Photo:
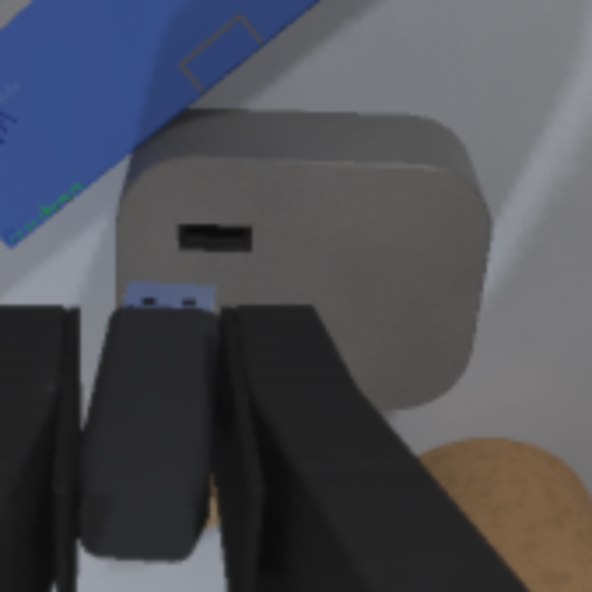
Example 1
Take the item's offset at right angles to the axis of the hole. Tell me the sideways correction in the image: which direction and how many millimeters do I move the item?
Right, 5 mm
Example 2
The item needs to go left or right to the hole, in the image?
Right
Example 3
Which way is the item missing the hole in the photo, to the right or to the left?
It's missing it to the left.
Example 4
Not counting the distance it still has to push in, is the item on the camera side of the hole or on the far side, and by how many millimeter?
On the camera side, 7 mm.
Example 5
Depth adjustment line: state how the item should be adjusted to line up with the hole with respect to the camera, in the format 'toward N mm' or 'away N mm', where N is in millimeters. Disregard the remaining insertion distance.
away 7 mm
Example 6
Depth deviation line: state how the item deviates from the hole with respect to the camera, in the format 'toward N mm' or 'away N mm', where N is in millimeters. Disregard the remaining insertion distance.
toward 7 mm
